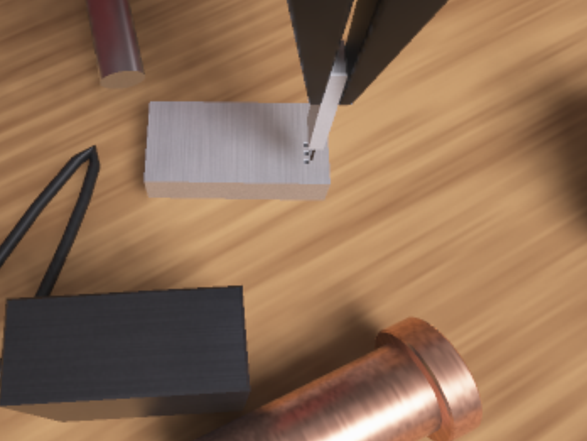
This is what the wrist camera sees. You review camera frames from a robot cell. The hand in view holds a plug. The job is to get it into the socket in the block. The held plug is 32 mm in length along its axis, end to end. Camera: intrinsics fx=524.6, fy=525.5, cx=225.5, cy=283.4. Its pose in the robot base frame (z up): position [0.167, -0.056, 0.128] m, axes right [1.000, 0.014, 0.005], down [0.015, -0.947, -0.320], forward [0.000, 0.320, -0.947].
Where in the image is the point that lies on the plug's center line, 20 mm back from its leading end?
x=325, y=96
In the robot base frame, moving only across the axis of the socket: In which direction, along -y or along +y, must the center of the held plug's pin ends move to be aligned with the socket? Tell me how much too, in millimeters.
3.4 mm +y
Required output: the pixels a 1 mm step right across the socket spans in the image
3.8
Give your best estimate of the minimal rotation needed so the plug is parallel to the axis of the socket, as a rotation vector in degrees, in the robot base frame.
[0, 0, 0]
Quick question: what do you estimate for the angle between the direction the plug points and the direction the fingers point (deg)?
1
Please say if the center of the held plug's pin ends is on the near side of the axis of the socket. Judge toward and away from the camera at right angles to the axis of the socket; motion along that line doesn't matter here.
Yes
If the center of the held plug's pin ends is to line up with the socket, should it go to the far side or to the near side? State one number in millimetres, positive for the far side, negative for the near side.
3.3
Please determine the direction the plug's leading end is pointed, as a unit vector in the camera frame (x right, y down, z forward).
[-0.01, 0.32, 0.95]
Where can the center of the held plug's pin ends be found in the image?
x=310, y=149
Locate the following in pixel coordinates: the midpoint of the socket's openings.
x=306, y=152
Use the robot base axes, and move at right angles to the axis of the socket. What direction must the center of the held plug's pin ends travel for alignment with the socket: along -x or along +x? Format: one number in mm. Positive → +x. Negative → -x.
0.1
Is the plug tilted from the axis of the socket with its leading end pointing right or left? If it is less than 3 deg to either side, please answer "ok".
ok
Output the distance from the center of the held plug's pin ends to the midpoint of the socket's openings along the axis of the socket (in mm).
6.6
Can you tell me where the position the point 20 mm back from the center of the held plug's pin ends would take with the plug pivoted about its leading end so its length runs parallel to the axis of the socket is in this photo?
x=325, y=96
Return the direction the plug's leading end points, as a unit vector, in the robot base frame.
[0.00, 0.00, -1.00]
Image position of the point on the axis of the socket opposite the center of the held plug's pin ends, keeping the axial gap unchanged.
x=310, y=138
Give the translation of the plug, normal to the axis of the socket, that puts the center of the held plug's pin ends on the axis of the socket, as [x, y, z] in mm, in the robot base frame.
[0.1, 3.4, 0.0]
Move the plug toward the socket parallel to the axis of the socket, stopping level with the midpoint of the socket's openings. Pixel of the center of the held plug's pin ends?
x=306, y=164
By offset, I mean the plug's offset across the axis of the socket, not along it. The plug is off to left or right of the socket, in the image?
Right
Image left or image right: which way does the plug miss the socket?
Image right
